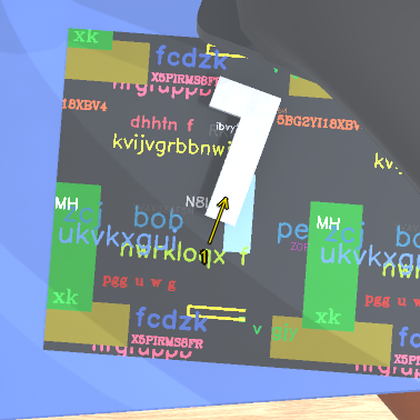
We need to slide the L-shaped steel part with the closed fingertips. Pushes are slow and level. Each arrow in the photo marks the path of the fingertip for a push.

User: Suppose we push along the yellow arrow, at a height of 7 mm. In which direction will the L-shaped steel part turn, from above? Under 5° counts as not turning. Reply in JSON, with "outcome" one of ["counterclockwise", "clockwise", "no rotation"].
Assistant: {"outcome": "no rotation"}
